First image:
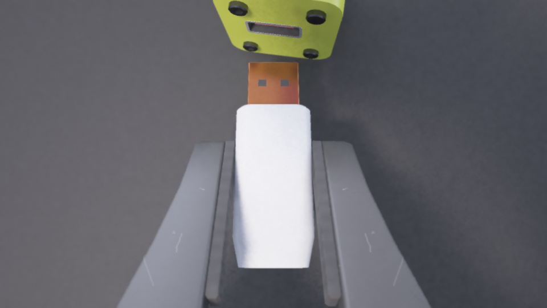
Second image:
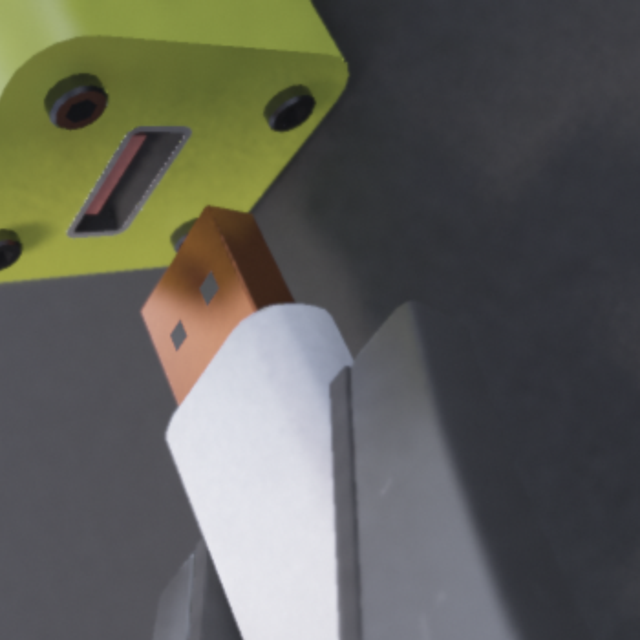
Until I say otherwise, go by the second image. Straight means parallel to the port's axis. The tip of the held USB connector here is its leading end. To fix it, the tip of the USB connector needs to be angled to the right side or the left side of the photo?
It needs to be angled to the left side.
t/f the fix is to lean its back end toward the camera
false
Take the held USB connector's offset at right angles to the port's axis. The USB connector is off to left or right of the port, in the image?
Right
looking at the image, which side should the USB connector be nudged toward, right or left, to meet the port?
left
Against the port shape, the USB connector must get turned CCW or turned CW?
CCW
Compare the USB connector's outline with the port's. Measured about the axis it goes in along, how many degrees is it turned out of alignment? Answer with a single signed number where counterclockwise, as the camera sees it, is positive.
-2 degrees
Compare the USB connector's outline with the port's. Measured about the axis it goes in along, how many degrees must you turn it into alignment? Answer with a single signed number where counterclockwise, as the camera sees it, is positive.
+2 degrees
